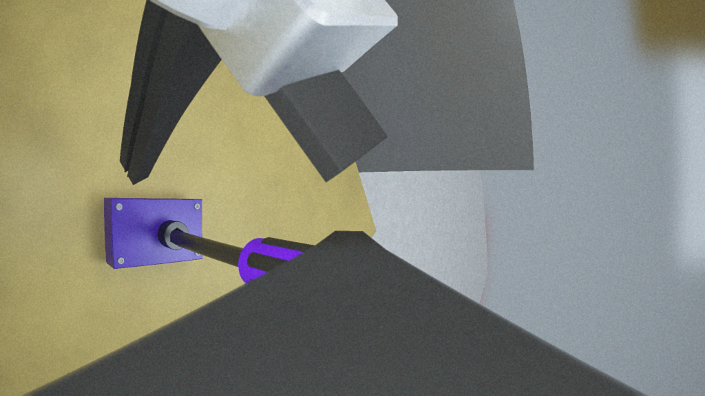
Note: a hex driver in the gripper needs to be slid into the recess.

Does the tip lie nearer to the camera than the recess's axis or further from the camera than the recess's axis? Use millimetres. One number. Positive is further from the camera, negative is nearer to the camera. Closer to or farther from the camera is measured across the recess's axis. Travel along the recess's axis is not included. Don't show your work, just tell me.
-5.7
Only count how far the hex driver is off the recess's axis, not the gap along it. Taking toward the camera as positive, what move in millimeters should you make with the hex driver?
-5.7 mm
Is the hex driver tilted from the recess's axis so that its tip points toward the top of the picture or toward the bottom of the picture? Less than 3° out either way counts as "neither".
neither
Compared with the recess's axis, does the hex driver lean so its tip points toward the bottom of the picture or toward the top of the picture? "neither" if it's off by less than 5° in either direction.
neither
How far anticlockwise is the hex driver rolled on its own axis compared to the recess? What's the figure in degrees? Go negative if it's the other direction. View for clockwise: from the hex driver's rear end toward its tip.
0
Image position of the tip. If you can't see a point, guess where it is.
[175, 237]
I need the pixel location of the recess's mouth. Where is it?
[177, 235]
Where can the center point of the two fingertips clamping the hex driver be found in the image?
[348, 280]
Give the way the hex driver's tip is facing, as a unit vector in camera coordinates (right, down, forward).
[-0.84, -0.04, 0.55]
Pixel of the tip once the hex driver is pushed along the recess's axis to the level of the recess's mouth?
[169, 235]
